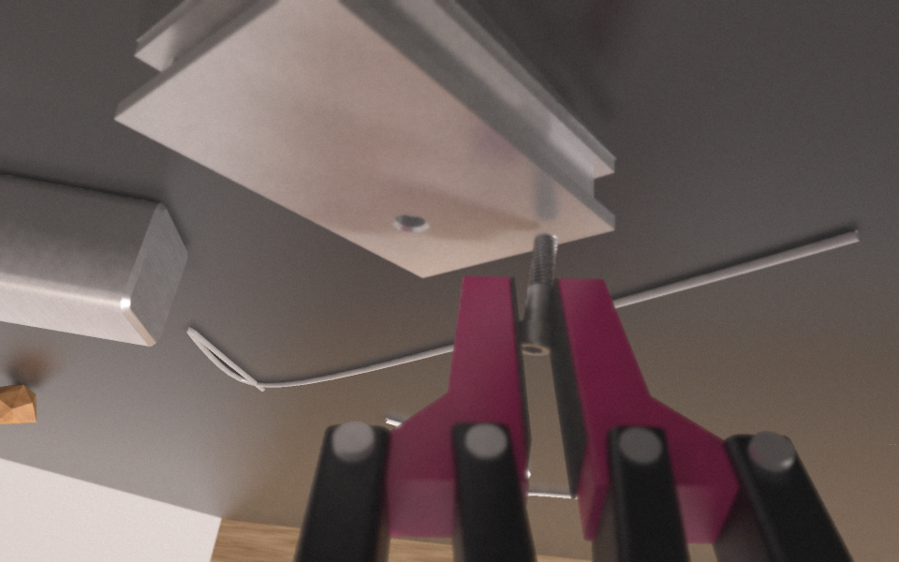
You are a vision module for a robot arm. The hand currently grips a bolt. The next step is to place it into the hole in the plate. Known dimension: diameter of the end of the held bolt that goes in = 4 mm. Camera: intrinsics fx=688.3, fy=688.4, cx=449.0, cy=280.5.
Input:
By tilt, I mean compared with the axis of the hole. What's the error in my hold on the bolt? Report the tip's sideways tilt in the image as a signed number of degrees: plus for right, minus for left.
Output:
5°
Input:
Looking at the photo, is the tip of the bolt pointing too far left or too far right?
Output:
It's pointing too far right.
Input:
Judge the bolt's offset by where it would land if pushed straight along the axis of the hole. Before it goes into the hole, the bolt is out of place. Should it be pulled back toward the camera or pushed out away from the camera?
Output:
Pushed out
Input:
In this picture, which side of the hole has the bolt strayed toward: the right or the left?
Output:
It has strayed toward the right.
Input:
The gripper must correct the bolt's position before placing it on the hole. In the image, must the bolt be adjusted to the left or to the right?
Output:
To the left
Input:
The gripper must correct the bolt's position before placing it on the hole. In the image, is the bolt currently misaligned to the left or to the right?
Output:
To the right
